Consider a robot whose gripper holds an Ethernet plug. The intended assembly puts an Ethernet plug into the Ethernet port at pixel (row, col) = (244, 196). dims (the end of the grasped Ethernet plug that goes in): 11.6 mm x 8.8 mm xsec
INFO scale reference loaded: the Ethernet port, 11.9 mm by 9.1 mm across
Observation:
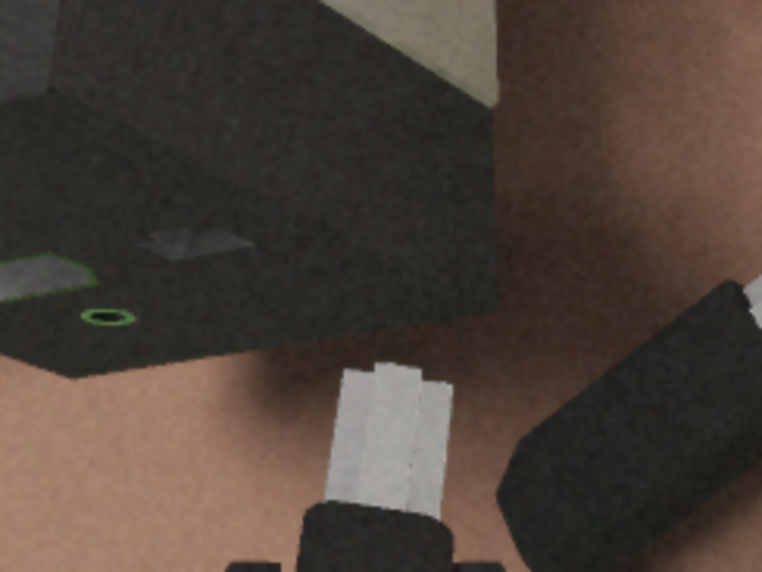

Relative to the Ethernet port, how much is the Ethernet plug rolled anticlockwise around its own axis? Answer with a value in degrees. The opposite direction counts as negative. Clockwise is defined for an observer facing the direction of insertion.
-33
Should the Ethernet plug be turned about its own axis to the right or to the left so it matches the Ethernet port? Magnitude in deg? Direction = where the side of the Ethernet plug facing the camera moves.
left, 33 degrees
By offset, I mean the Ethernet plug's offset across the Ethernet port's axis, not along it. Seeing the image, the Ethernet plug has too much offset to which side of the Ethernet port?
The right
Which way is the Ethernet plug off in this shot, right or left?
It's off to the right.
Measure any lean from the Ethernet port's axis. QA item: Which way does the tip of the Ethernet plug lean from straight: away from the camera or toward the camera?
The tip leans 15° away from the camera.
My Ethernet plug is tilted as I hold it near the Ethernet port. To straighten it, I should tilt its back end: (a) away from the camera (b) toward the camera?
a
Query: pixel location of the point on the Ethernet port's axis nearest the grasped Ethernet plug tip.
(185, 389)
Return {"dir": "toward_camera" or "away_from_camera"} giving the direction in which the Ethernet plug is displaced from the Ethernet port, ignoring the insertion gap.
{"dir": "toward_camera"}
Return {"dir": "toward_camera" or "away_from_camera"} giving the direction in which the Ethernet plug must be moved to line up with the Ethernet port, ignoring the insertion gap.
{"dir": "away_from_camera"}
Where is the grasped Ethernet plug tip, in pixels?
(397, 392)
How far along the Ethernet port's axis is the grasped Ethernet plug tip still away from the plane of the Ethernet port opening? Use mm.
14.9 mm
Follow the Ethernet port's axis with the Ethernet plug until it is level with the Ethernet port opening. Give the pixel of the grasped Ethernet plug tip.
(398, 246)
